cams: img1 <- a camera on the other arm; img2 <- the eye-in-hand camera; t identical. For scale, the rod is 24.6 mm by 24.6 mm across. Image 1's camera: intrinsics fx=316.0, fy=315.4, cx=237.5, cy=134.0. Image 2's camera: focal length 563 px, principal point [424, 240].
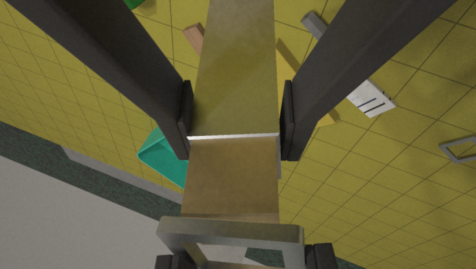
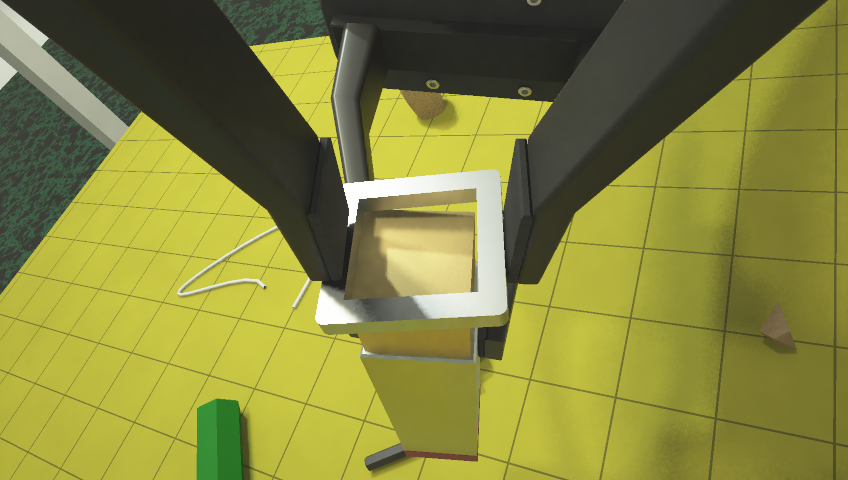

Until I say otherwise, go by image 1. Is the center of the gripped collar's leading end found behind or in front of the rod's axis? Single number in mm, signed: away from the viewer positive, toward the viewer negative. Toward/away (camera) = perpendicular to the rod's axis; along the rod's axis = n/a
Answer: 1.3
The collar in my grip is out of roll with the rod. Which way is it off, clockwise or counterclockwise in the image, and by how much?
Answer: Counterclockwise, by 3°.
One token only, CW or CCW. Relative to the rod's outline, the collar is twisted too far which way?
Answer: CCW
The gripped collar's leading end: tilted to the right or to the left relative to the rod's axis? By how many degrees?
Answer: Right, 7 degrees
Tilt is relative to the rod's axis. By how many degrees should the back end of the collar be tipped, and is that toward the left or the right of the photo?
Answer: 7°, toward the right.
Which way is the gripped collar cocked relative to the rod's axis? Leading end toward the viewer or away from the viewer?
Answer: Away
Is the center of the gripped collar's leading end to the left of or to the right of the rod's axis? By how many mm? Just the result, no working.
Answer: Right, 1.7 mm
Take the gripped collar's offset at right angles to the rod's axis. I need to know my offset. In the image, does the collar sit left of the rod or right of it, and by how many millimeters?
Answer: Right of it, 1.7 mm
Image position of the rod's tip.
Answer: [235, 231]
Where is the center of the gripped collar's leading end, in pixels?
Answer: [240, 248]
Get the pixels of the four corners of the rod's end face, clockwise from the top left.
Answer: [180, 214], [278, 213], [280, 244], [201, 244]
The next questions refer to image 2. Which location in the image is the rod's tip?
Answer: [413, 258]
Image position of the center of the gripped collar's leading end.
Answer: [417, 254]
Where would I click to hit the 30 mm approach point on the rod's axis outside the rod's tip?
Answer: [395, 164]
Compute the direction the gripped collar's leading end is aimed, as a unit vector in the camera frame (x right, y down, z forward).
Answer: [0.18, 0.60, 0.78]
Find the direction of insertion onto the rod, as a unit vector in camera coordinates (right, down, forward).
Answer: [0.08, 0.54, 0.84]
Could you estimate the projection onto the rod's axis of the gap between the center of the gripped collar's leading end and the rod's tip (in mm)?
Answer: 4.3 mm
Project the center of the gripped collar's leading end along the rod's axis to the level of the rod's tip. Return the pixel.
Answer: [419, 264]
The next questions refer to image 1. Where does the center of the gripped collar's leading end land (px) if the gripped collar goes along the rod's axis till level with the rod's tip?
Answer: [240, 232]
